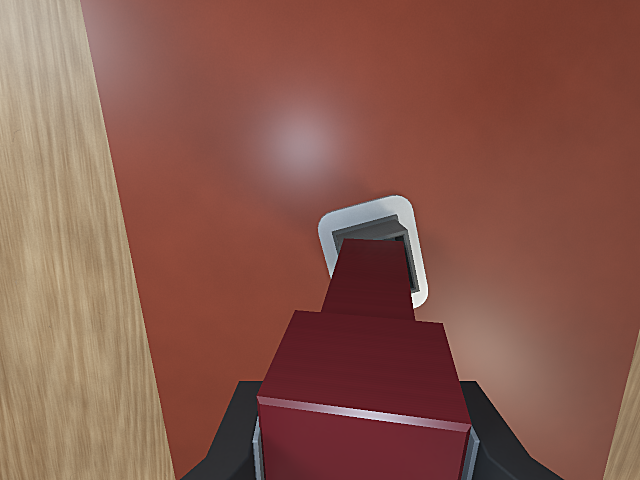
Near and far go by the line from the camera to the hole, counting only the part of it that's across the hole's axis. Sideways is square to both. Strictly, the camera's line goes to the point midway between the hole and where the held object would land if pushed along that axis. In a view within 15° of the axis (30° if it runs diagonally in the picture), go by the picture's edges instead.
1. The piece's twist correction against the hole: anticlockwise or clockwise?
The twist correction is anticlockwise.
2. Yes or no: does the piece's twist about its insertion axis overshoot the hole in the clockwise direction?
Yes
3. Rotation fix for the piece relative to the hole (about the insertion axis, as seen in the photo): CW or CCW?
CCW
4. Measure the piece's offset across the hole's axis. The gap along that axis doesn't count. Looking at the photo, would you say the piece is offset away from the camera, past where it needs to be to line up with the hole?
No
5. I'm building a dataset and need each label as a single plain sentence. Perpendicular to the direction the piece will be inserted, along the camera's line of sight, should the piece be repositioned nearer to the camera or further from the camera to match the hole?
It should be repositioned further from the camera.
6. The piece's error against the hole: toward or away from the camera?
Toward
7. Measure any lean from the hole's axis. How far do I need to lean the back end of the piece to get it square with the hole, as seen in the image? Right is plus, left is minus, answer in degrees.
12.9°
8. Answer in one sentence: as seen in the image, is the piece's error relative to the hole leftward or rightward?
Its error is leftward.
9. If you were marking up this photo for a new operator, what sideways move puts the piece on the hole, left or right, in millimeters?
Right, 3.4 mm
